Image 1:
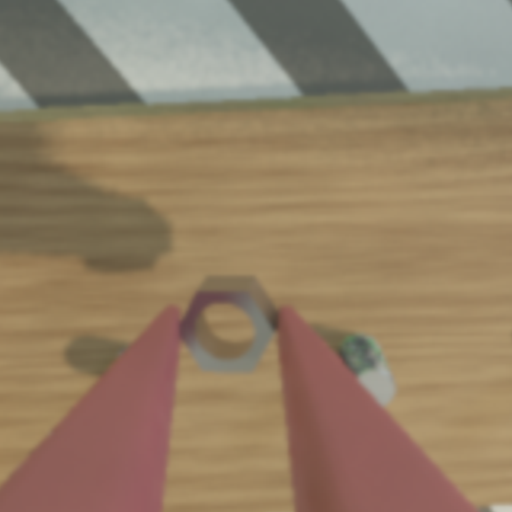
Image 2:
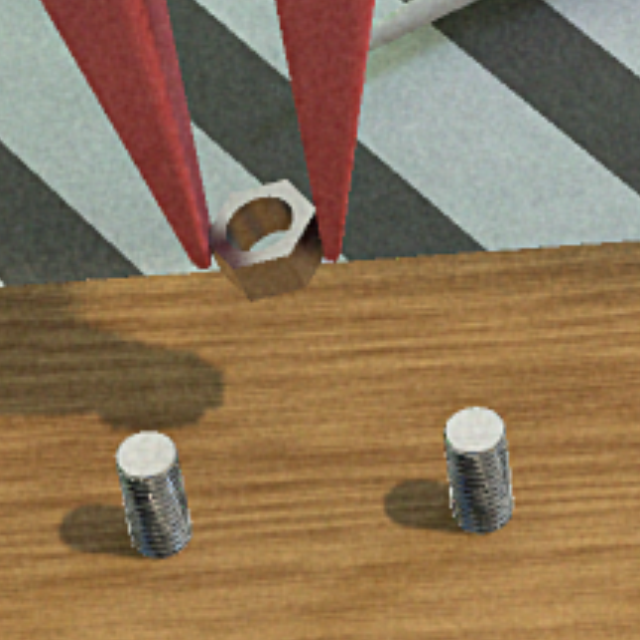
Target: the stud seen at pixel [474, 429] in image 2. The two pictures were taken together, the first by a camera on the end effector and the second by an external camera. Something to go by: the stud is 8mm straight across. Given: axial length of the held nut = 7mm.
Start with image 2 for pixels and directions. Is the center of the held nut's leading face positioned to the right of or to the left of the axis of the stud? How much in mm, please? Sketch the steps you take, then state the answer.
Leading end at (277, 258), stud at (474, 429)
Gap along the axis ≈ 12.7 mm
Pushed straight on, it lands at (287, 325)
Its miss has a component of 172.0 px to the left
Scale that way ≈ 7.91 px/mm
Offset = 172.0 / 7.91 = 21.7 mm
Answer: 21.7 mm left
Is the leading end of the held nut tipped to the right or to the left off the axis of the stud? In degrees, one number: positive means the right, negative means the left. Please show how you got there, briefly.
Leading end at (277, 258)
10 mm back along its center line: (250, 207)
If it were straight, that would be at (269, 204)
The difference has a component of 18.7 px to the left
At about 8.09 px/mm, that's 18.7 / 8.09 = 2.3 mm
Its rear end leans asin(2.3 / 10) = 13° that way, so its leading end points to the right
Answer: 13
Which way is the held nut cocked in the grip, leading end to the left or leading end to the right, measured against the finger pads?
right
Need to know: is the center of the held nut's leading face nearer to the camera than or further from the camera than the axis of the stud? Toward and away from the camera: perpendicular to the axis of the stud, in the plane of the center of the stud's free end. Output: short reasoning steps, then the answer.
Image 2: leading end at (277, 258), stud at (474, 429)
Image 1: leading end at (234, 315), stud at (373, 390)
Let g be the gap along the axis, d the offset away from image 2's camera, and s the offset to the right in image 2
s ≈ -21.7 mm
In image 2 it looks 24.1 mm out along the axis: 0.65 g + 0.76 d + 0.03 s = 24.1
In image 1 it looks -17.8 mm out along the axis: 0.45 g - 0.86 d + 0.23 s = -17.8
Solving: g = 12.8 mm, d = 21.6 mm
Answer: further
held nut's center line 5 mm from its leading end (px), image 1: (227, 327)
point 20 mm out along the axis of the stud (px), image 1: (394, 446)
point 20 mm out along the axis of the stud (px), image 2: (463, 323)
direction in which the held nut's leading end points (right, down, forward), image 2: [0.24, 0.64, 0.73]
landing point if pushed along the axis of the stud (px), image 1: (231, 287)
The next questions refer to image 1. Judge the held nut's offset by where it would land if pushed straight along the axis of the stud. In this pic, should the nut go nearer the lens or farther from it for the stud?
Farther
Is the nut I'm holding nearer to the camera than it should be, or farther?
It's nearer than it should be.
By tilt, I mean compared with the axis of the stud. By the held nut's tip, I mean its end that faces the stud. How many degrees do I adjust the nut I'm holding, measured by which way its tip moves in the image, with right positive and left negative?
-13°
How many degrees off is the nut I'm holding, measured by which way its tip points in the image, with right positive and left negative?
13°
